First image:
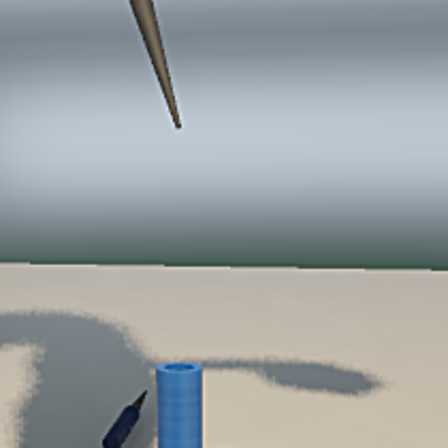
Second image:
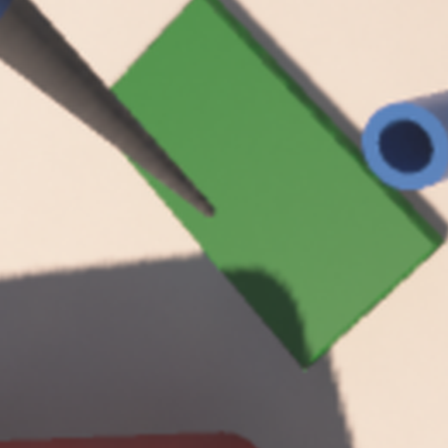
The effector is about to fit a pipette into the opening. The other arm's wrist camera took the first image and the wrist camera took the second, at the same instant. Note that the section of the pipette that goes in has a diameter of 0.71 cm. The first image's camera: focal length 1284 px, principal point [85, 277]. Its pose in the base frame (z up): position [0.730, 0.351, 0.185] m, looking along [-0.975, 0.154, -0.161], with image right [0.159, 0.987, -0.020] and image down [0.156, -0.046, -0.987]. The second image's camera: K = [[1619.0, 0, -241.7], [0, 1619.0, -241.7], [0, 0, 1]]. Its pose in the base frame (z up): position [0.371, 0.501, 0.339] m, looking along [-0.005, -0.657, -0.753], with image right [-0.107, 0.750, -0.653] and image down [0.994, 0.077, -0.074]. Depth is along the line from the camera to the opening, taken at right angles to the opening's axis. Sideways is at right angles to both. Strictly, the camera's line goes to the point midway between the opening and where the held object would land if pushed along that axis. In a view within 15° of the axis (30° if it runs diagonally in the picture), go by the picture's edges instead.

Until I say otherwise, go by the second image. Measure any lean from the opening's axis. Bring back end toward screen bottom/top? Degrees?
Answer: Toward screen bottom, 31°
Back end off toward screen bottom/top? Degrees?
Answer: Toward screen top, 31°
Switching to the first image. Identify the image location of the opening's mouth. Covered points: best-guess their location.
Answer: [179, 367]
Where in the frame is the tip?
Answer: [178, 128]
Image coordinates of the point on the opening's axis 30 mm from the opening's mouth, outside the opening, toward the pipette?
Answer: [178, 252]
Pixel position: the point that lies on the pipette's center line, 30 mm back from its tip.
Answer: [148, 26]
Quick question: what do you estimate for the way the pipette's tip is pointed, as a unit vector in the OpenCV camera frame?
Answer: [0.24, 0.91, -0.33]
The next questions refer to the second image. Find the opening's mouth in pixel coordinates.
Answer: [405, 146]
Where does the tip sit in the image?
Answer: [209, 211]
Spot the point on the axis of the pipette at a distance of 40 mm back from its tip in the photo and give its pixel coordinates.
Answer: [20, 35]
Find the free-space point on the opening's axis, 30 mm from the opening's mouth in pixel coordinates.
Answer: [320, 171]
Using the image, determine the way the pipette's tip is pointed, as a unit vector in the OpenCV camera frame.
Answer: [0.61, 0.58, 0.55]
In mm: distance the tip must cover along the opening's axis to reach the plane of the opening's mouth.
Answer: 62 mm
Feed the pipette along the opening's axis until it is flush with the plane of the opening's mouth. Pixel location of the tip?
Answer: [407, 150]
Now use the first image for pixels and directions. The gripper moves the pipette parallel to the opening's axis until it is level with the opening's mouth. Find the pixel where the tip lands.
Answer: [180, 367]
